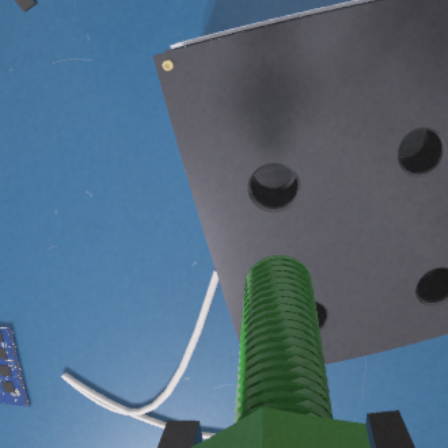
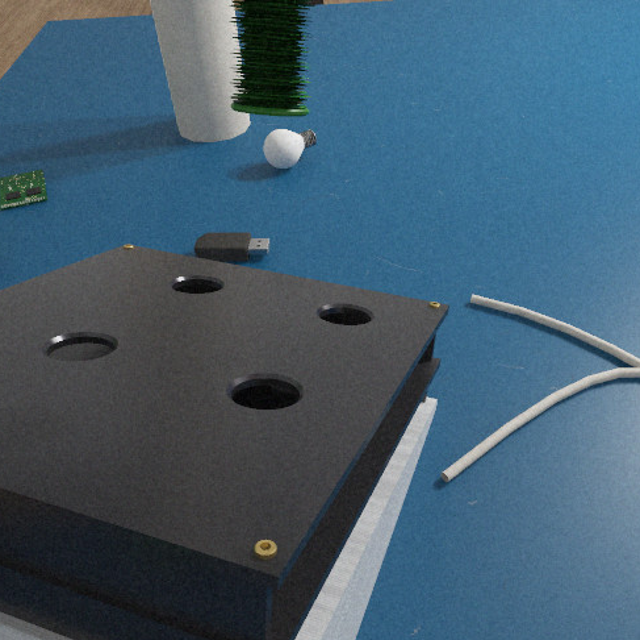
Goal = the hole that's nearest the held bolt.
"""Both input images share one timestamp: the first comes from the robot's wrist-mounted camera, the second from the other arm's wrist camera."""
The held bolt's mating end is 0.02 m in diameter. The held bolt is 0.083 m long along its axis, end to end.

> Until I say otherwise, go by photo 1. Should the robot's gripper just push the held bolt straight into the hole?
Yes. It's lined up and straight, so slide it straight in.
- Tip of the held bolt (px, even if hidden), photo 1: (278, 282)
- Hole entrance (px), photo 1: (274, 188)
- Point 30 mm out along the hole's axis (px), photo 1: (275, 216)
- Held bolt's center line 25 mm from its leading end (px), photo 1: (280, 334)
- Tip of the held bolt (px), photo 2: (270, 112)
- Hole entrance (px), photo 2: (265, 390)
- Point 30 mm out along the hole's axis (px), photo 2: (267, 297)
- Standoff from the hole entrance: 78.2 mm
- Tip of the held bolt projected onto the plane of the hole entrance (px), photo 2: (266, 390)
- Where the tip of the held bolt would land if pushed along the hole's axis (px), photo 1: (274, 188)
